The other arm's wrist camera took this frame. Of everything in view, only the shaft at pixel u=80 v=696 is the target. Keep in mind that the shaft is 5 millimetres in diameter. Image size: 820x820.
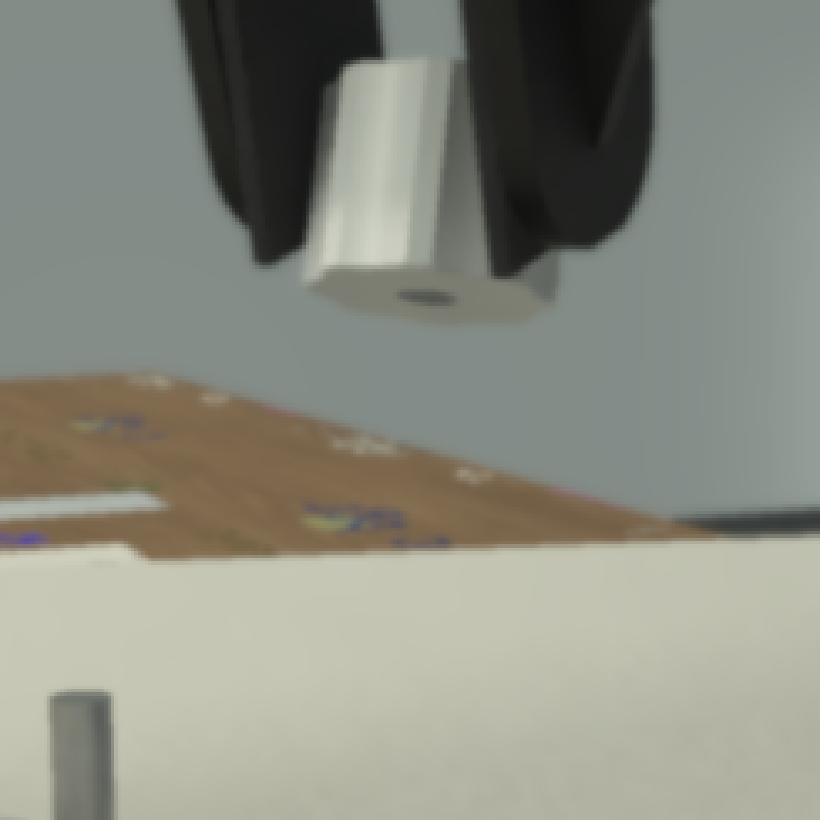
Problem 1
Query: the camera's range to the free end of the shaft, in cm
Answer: 19.9 cm
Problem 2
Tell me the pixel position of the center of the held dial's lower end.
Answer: [428, 297]
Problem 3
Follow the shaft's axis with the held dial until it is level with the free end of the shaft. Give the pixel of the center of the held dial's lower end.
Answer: [433, 651]
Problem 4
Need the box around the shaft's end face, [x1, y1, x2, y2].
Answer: [48, 690, 112, 703]
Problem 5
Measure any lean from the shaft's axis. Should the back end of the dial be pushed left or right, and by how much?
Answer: Left, 8°
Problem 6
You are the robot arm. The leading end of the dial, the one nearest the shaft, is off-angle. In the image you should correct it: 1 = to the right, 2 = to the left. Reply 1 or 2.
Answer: 1
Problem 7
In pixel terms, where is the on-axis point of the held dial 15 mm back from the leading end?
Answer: [446, 123]
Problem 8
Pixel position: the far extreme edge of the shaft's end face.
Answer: [82, 689]
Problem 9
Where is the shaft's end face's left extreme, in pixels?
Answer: [48, 697]
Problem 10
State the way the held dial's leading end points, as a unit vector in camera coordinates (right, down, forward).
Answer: [-0.12, 0.98, -0.15]
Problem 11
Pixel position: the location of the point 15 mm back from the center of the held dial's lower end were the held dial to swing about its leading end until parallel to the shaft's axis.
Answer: [425, 115]
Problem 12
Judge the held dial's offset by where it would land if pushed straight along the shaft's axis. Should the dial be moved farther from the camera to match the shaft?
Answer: No
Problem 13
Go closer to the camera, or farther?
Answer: Closer.
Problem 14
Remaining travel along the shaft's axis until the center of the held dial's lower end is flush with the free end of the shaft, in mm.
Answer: 29.8 mm
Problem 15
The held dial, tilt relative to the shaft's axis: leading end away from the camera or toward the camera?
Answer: Toward
